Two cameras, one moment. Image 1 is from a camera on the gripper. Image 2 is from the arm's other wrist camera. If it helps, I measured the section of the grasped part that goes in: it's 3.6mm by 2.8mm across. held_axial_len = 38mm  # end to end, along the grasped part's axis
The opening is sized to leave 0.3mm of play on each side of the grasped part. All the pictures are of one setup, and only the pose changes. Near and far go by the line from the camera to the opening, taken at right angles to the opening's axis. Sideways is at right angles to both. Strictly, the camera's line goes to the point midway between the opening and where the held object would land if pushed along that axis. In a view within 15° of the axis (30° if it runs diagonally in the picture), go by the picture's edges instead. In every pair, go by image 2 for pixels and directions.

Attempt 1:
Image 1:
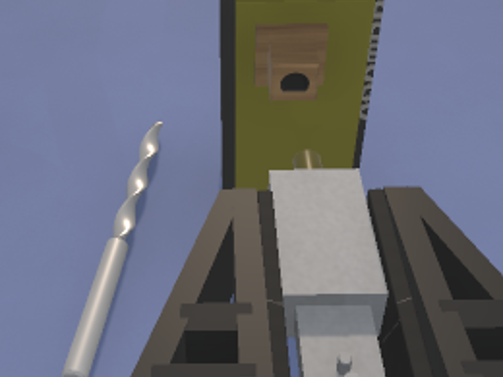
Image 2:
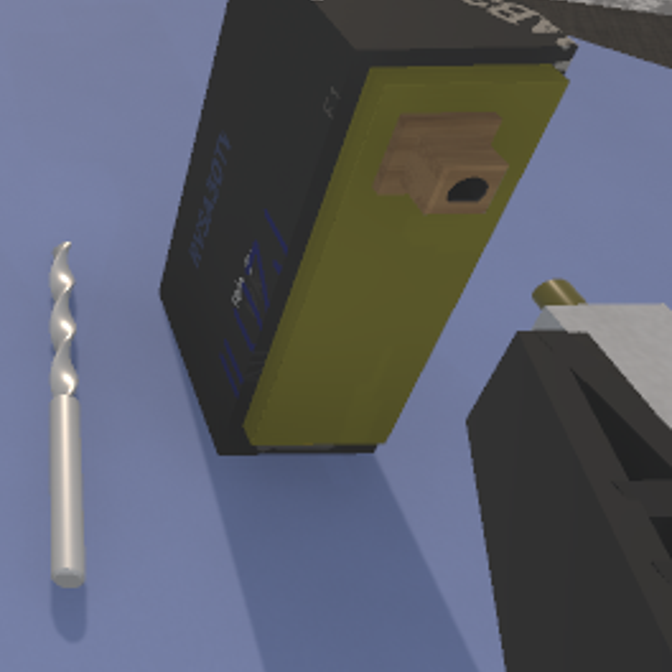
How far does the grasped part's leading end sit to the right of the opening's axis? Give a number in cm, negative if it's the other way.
0.00
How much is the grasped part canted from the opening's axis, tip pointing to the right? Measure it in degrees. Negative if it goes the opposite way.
0
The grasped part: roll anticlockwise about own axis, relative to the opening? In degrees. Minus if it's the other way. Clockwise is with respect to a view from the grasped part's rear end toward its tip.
0
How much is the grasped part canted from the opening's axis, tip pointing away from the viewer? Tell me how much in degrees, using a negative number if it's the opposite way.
0
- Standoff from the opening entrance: 1.58 cm

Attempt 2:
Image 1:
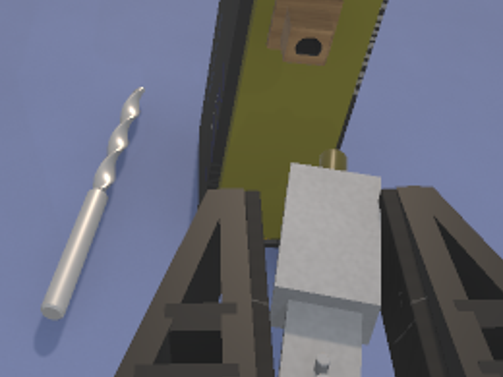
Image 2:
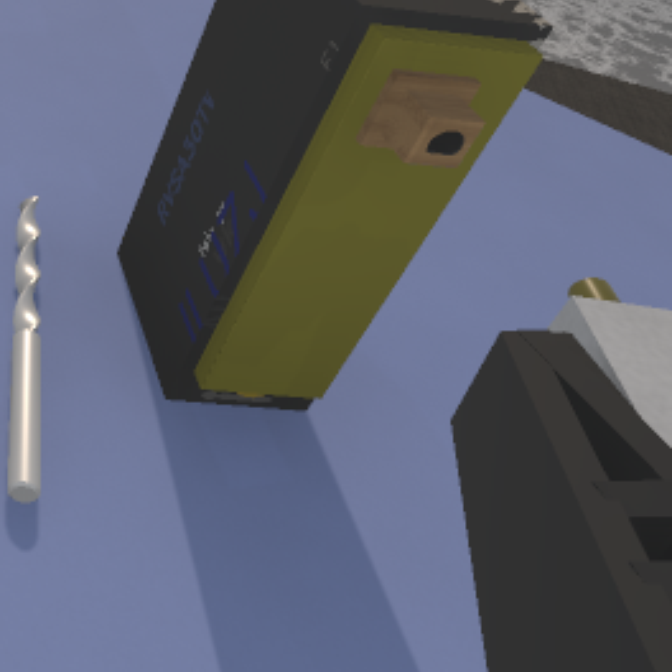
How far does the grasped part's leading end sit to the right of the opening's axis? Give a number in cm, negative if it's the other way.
+0.11
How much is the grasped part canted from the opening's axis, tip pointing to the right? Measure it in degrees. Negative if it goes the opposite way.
+9
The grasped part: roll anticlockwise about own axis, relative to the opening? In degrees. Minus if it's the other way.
+5
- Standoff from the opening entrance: 2.68 cm

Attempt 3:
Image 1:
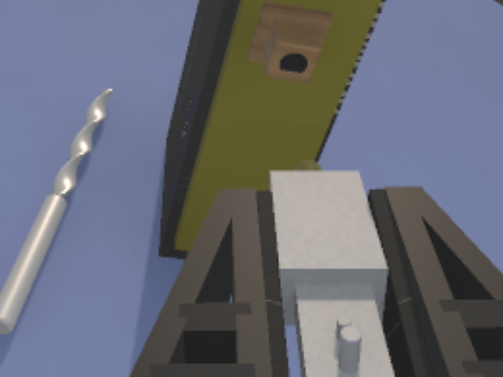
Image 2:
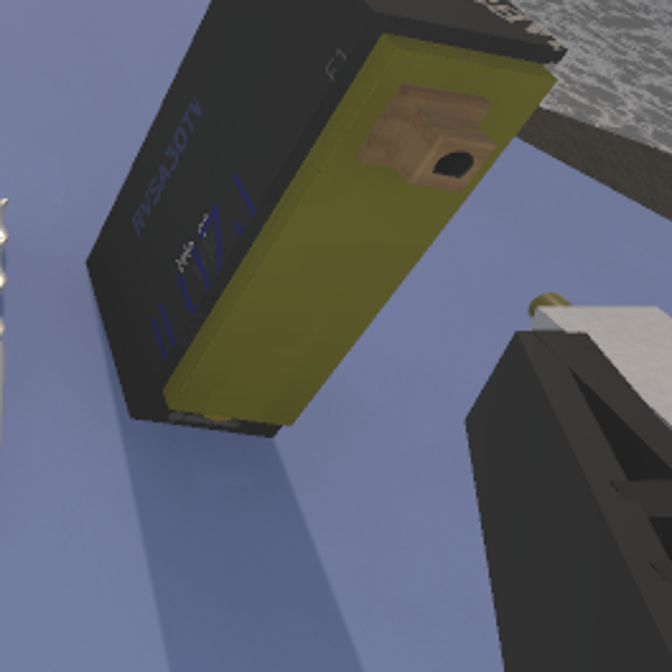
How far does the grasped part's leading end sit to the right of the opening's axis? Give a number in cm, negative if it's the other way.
-0.19
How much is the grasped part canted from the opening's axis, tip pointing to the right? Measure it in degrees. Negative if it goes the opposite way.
-8
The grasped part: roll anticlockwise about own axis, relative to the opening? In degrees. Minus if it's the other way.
+13
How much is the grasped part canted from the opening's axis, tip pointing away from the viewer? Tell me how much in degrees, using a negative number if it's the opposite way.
+9
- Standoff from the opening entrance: 1.99 cm

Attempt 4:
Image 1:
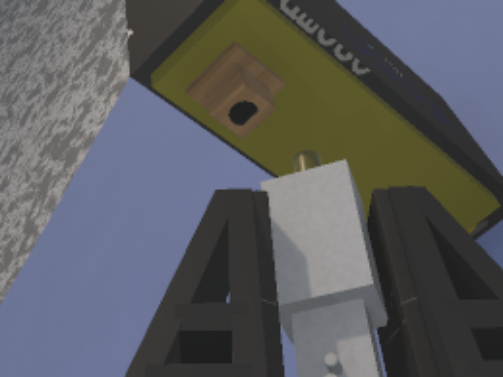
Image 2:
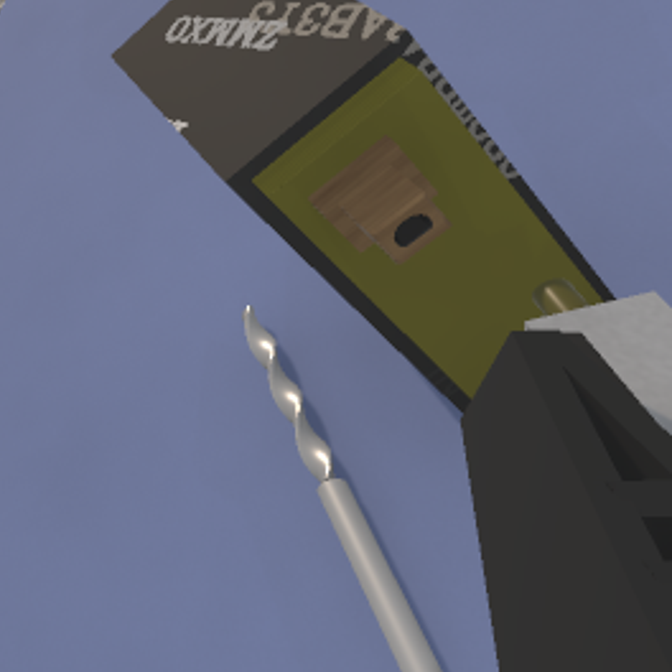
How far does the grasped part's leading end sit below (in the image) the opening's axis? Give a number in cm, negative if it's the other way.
-0.42
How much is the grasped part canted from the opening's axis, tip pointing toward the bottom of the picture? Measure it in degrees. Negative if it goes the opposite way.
-10
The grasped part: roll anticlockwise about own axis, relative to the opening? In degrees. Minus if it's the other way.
-25
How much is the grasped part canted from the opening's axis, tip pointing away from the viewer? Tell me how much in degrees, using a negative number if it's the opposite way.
+2
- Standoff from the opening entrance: 1.22 cm
